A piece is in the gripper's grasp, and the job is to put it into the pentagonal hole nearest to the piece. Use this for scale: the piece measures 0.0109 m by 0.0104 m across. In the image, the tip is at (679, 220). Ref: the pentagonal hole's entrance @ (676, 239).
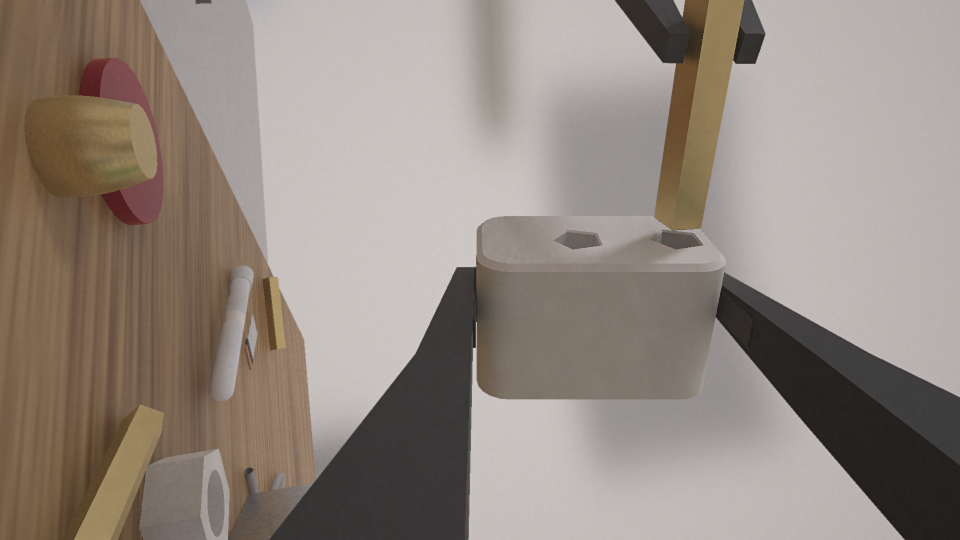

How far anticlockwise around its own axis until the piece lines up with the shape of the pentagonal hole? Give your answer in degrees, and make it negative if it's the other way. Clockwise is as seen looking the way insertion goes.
14
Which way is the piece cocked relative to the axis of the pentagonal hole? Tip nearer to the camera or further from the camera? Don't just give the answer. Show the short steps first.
Tip at (679, 220)
30 mm back along its center line: (700, 92)
If it were straight, that would be at (698, 88)
The difference has a component of 2.7 px nearer to the camera
At about 0.76 px/mm, that's 2.7 / 0.76 = 3.6 mm
Its tail end leans asin(3.6 / 30) = 7° that way, so its tip points further from the camera
=> Further
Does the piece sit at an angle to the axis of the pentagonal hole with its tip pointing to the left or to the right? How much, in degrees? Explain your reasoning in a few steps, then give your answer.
Tip at (679, 220)
30 mm back along its center line: (700, 92)
If it were straight, that would be at (698, 88)
The difference has a component of 2.4 px to the right
At about 5.01 px/mm, that's 2.4 / 5.01 = 0.5 mm
Its tail end leans asin(0.5 / 30) = 1° that way, so its tip points to the left
=> Left, 1°
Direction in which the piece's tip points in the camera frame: [0.02, 0.85, 0.53]
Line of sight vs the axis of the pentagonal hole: 68°
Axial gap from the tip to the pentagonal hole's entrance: 4.0 mm
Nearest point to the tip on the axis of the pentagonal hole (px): (679, 223)
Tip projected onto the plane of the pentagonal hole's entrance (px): (676, 236)
